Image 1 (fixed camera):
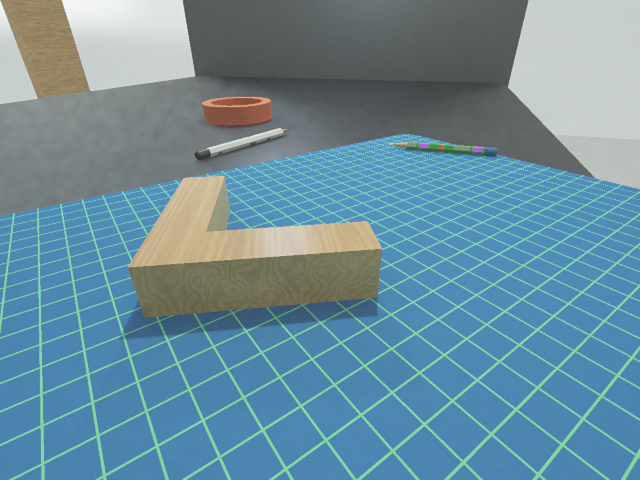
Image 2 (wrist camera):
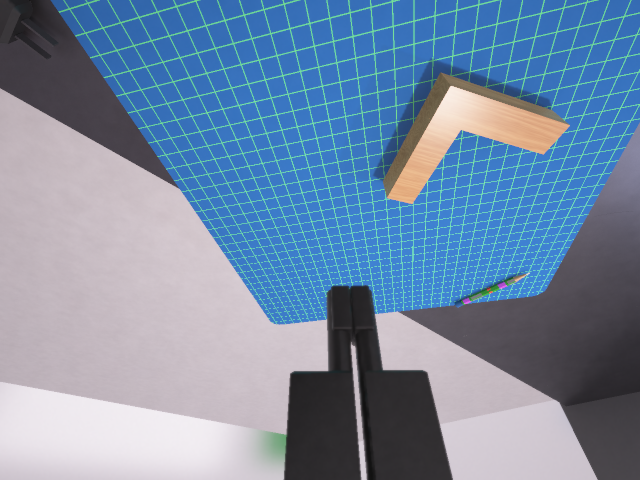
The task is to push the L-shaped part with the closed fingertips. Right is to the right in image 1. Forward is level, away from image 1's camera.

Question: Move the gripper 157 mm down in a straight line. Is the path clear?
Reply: Yes.
